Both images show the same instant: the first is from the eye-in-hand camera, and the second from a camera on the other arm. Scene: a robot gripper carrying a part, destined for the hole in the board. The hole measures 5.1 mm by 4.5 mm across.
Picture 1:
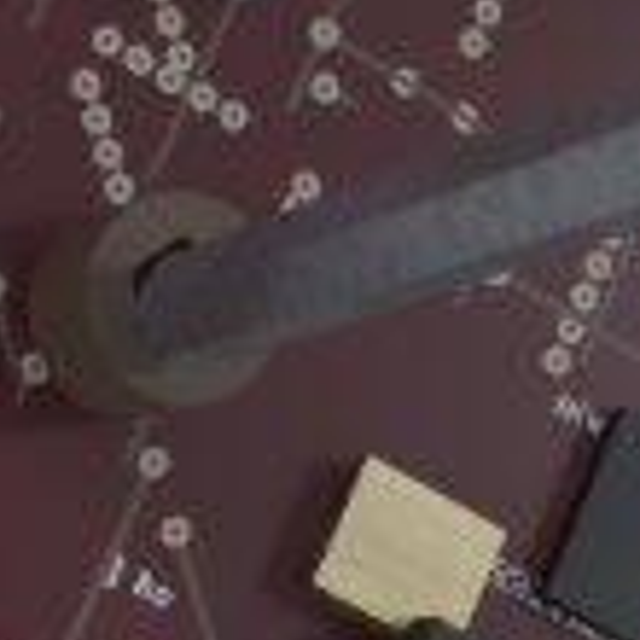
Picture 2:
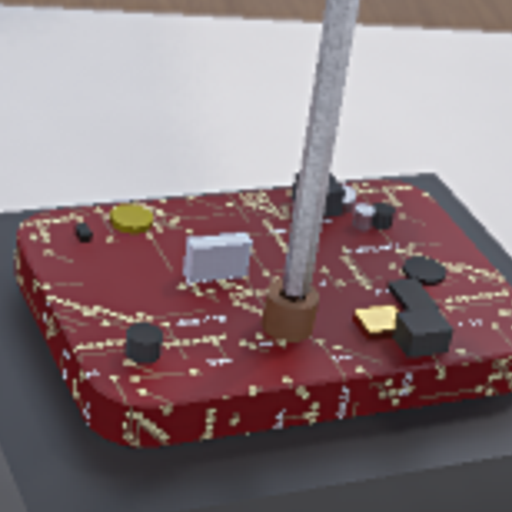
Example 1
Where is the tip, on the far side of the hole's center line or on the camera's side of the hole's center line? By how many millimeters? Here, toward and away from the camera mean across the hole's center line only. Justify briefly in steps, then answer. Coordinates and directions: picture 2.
Picture 2: tip at x=295, y=290, hole at x=293, y=293
Picture 1: tip at x=183, y=312, hole at x=186, y=297
Let g be the gap along the axis, d the offset away from picture 2's camera, and s the offset to the right in picture 2
s ≈ 0.3 mm
In picture 2 it looks 0.6 mm out along the axis: 0.83 g + 0.55 d = 0.6
In picture 1 it looks -0.3 mm out along the axis: 0.4 g + 0.88 d + 0.27 s = -0.3
Solving: g = 1.4 mm, d = -1.1 mm
=> camera's side, 1.1 mm
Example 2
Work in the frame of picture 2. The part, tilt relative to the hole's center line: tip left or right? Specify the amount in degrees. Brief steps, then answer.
Tip at x=295, y=290
30 mm back along its center line: x=322, y=125
If it were straight, that would be at x=326, y=127
The difference has a component of 4.3 px left
At about 6.58 px/mm, that's 4.3 / 6.58 = 0.7 mm
Its tail end leans asin(0.7 / 30) = 1° that way, so its tip points right
=> right, 1°
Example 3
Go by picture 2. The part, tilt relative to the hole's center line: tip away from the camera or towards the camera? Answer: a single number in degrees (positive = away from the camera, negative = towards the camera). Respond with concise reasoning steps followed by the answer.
Tip at x=295, y=290
30 mm back along its center line: x=322, y=125
If it were straight, that would be at x=326, y=127
The difference has a component of 1.7 px away from the camera
At about 3.06 px/mm, that's 1.7 / 3.06 = 0.6 mm
Its tail end leans asin(0.6 / 30) = 1° that way, so its tip points towards the camera
=> -1
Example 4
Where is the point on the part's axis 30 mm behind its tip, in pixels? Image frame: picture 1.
x=538, y=188
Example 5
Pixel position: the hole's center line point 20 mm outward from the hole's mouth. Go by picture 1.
x=401, y=235
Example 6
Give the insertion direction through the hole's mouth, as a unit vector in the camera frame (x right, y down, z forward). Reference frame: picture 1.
[-0.38, 0.08, 0.92]
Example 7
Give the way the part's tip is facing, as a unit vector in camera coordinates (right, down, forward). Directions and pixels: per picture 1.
[-0.38, 0.11, 0.92]
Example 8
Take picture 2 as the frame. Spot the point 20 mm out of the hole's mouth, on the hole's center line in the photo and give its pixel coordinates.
x=313, y=188
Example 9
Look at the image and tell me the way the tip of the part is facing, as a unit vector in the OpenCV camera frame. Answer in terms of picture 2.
[-0.11, 0.79, 0.60]
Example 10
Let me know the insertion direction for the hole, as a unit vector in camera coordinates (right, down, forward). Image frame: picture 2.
[-0.12, 0.78, 0.61]
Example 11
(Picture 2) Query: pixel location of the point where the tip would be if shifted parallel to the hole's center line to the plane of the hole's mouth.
x=294, y=297
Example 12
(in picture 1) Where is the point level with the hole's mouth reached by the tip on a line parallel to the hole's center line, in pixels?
x=170, y=316
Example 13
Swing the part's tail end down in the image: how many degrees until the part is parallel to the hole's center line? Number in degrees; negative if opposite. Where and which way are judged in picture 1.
2
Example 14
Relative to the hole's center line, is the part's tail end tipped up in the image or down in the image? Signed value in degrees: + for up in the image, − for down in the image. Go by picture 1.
2
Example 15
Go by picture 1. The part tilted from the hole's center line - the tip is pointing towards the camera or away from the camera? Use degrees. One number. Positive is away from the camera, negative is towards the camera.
-1
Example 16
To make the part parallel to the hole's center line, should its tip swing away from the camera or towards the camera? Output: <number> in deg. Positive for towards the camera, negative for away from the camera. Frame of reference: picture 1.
-1
